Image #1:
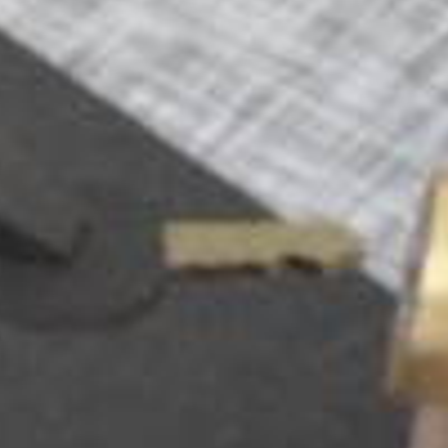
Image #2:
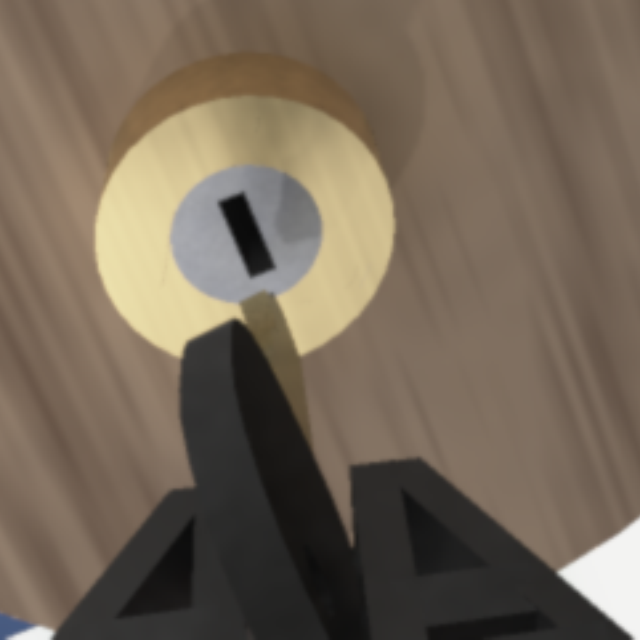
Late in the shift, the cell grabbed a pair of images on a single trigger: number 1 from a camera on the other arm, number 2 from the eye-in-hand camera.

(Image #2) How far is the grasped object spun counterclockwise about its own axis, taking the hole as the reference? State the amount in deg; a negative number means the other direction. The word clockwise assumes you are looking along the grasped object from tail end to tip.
4
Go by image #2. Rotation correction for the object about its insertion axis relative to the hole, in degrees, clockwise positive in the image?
+4
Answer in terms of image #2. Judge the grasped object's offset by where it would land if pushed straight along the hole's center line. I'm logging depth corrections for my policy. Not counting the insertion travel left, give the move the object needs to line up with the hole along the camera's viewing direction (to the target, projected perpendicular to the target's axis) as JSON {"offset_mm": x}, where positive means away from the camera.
{"offset_mm": -4}
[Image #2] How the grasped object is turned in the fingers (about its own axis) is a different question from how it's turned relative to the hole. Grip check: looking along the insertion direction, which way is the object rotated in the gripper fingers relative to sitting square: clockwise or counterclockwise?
Counterclockwise
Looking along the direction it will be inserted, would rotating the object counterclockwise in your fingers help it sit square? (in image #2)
No
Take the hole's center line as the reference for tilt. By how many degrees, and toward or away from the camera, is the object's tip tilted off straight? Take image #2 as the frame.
12 degrees, away from the camera.
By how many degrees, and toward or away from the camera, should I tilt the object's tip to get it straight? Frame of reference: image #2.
12 degrees, toward the camera.
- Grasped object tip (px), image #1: (363, 251)
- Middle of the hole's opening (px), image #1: (411, 284)
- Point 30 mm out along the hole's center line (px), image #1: (166, 245)
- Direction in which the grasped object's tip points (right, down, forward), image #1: [1.00, -0.01, -0.07]
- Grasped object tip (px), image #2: (267, 310)
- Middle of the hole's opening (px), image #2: (247, 235)
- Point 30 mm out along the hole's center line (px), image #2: (256, 445)
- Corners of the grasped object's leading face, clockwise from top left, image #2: (249, 303), (273, 291), (285, 316), (260, 328)
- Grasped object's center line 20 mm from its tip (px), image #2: (275, 408)
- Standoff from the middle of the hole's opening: 6 mm
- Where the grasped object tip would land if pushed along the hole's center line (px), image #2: (264, 274)
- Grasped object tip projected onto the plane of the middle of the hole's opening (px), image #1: (413, 259)
